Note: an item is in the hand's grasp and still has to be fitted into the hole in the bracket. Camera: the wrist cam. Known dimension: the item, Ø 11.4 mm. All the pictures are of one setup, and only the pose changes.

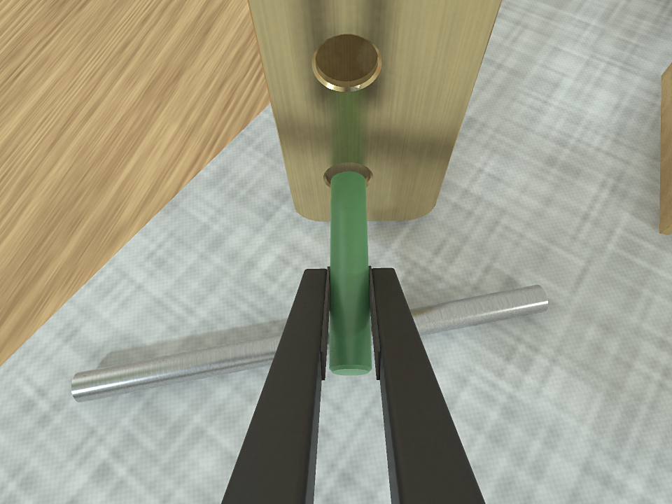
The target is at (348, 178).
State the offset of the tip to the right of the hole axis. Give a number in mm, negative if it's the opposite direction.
0
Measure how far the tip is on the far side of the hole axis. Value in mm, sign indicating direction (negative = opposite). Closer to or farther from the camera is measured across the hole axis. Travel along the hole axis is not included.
0
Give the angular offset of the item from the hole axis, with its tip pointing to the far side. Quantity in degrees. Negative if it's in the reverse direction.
0
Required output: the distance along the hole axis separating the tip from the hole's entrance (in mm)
1

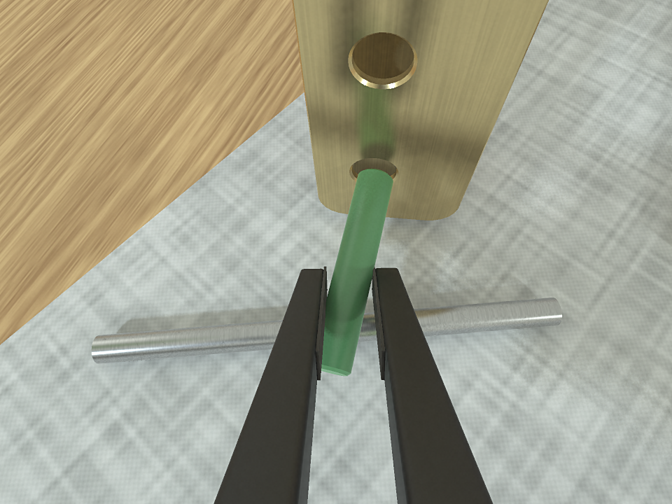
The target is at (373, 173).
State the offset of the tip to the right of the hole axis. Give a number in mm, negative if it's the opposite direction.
+1
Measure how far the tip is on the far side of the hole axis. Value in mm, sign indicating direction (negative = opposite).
-4
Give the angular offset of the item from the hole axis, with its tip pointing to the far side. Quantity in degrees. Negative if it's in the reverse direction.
-4
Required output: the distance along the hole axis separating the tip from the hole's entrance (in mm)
4

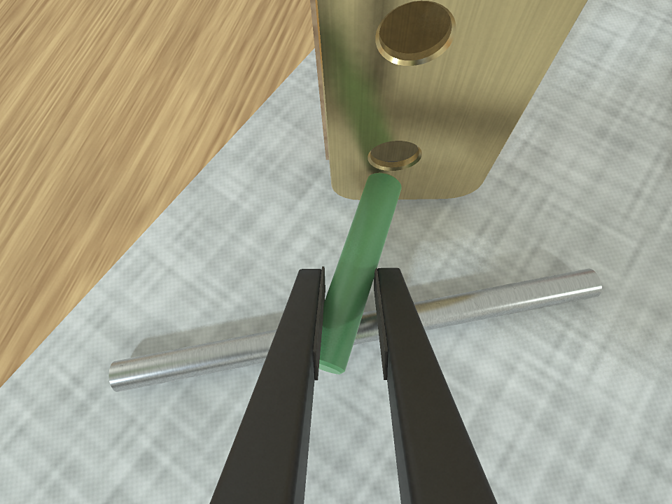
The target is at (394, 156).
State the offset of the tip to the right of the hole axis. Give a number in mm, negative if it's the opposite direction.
-3
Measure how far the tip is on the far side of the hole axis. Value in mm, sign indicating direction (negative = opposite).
+10
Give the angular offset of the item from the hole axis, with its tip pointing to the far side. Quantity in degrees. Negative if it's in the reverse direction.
+6
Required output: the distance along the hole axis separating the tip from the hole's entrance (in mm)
3

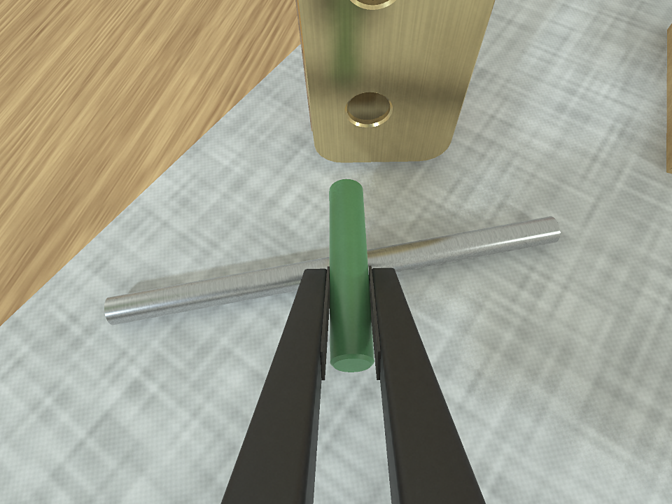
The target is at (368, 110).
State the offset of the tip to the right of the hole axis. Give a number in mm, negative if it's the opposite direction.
-8
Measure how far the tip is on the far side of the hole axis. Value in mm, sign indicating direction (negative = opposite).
+10
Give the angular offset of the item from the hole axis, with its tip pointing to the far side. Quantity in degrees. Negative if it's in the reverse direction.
+9
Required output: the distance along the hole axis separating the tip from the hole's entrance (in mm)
25

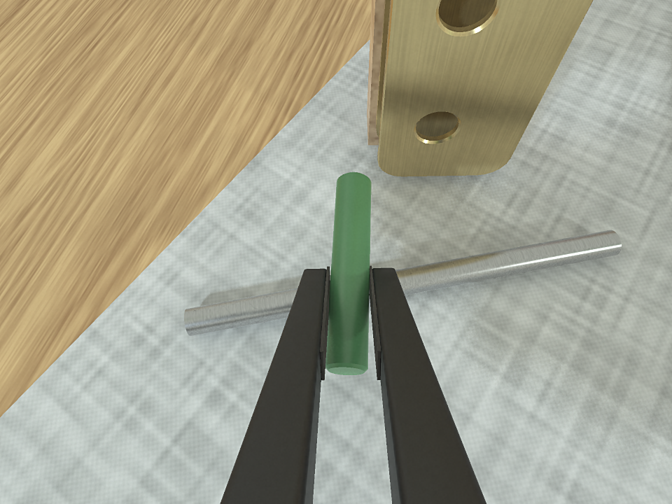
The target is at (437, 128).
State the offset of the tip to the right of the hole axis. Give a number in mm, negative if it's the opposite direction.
-29
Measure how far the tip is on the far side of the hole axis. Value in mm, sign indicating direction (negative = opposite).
-6
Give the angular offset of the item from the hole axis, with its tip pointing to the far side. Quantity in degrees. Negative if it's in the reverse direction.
+2
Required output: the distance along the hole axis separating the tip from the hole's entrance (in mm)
23

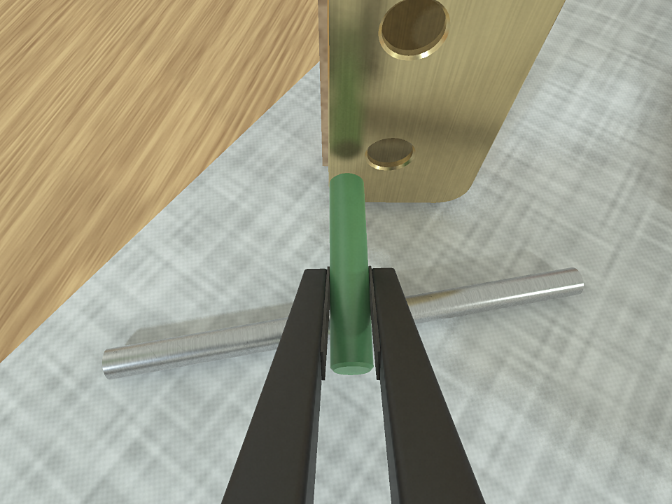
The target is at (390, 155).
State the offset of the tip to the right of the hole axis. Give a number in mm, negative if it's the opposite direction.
-14
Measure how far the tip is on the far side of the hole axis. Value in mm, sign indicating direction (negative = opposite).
+5
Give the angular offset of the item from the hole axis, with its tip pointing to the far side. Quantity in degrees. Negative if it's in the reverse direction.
+2
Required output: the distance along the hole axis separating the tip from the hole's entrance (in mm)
6

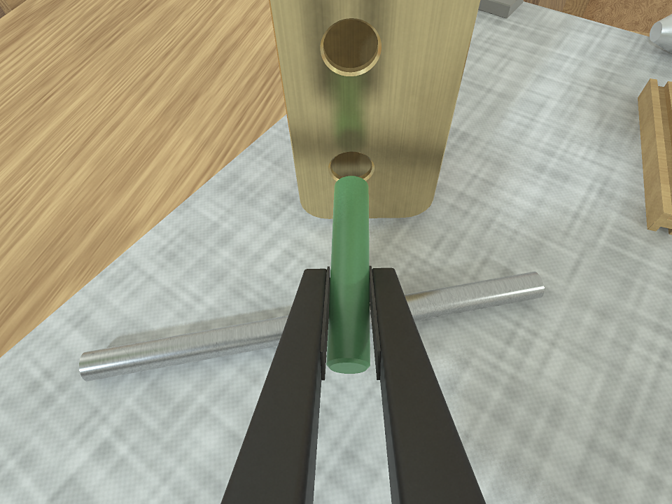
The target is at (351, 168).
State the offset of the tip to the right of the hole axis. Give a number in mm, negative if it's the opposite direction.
0
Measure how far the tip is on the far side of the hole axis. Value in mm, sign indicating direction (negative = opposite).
-3
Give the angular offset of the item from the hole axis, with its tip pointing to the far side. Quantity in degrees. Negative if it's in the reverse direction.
-2
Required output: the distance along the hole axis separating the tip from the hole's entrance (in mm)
11

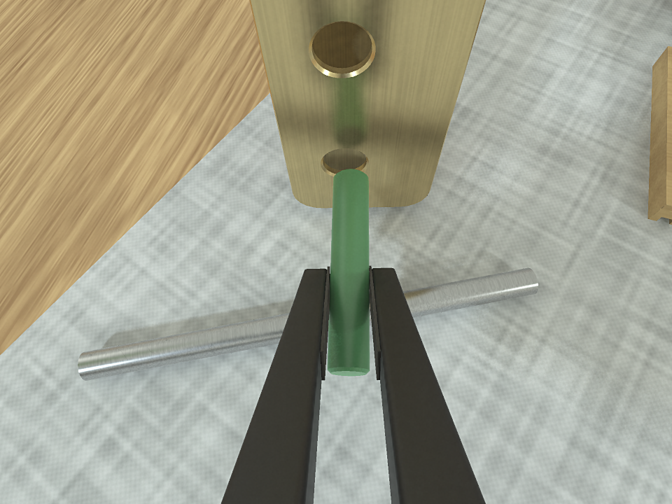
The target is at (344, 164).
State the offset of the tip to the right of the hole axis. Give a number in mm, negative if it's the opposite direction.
+2
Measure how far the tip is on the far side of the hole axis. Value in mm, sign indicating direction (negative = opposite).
-3
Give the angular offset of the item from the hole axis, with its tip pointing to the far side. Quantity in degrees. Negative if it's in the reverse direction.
-2
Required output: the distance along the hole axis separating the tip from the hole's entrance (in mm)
8
